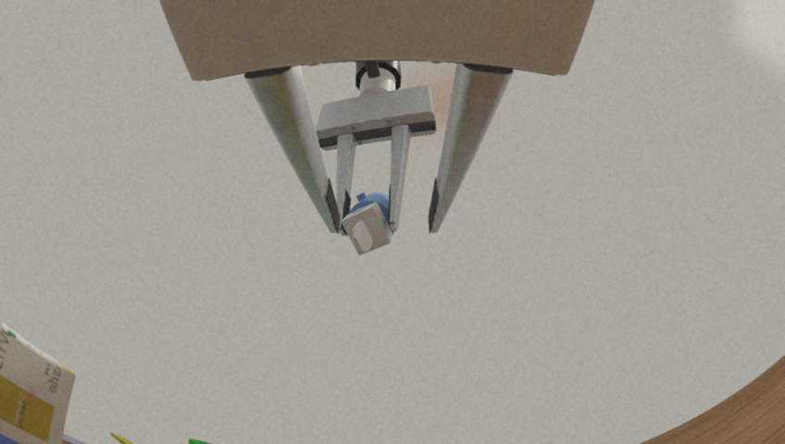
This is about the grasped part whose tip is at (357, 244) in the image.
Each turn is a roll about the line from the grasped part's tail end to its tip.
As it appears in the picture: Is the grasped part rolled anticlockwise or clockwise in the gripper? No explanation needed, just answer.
anticlockwise

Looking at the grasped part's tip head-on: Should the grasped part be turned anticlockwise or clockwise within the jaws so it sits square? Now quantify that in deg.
17° clockwise
